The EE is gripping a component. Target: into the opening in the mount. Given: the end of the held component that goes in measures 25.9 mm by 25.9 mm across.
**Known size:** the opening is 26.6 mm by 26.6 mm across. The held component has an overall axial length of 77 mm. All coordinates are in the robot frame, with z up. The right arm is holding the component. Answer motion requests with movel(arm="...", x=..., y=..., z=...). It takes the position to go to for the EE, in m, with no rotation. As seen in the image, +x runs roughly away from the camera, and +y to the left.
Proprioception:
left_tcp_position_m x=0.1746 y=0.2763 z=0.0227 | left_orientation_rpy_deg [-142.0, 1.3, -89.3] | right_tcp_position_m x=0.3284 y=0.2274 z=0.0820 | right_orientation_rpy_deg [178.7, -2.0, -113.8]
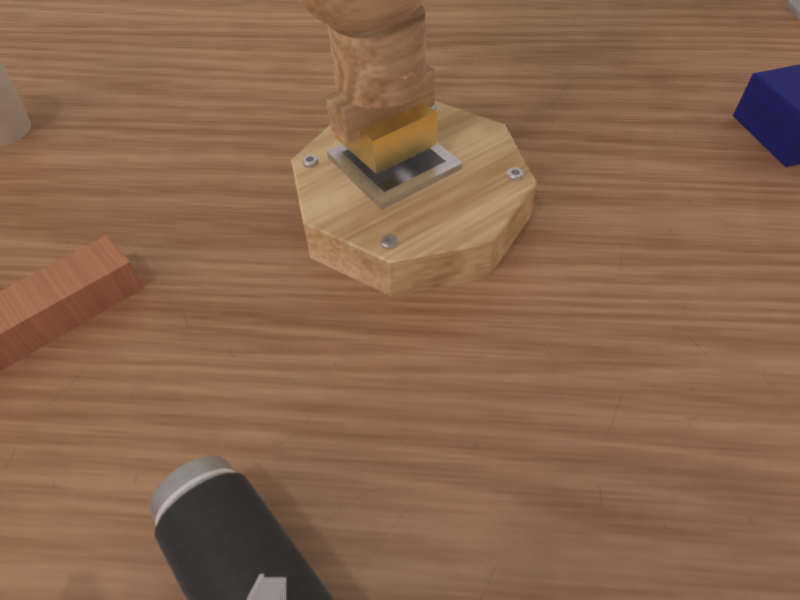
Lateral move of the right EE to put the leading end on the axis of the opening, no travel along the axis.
movel(arm="right", x=0.3247, y=0.2246, z=0.0820)

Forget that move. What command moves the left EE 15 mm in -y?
movel(arm="left", x=0.1746, y=0.2613, z=0.0227)

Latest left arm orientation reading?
[-142.0, 1.3, -89.3]
